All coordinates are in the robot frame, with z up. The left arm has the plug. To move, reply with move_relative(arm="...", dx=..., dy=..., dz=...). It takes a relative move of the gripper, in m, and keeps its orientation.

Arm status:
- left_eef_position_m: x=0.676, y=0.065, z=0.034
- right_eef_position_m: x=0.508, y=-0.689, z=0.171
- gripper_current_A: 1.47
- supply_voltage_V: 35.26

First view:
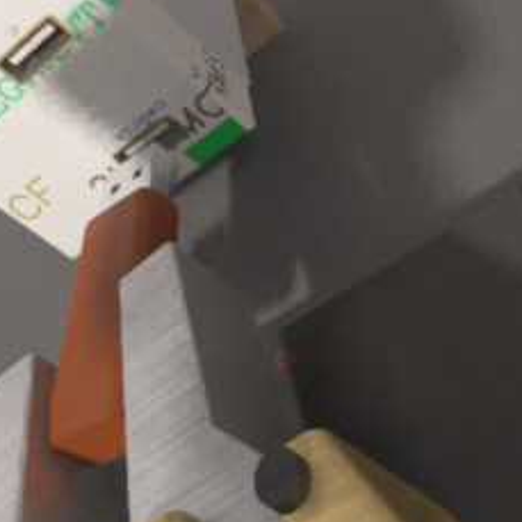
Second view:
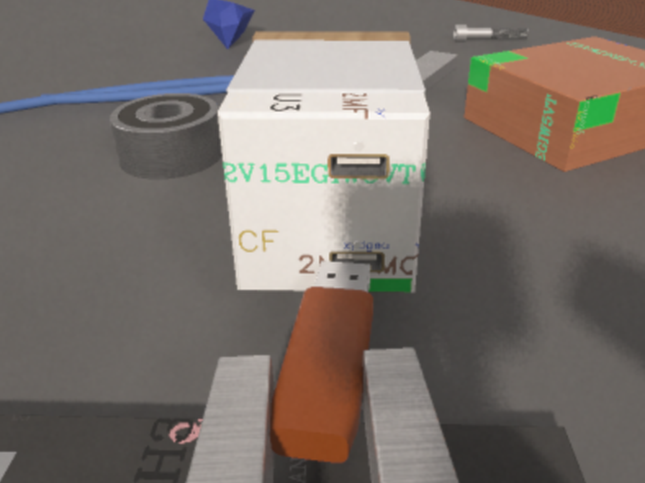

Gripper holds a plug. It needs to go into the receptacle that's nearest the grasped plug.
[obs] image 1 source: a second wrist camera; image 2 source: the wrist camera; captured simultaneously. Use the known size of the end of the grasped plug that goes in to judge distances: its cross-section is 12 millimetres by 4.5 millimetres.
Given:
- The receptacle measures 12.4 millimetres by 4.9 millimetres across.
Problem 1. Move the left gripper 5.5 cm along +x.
move_relative(arm="left", dx=0.055, dy=0.000, dz=0.000)
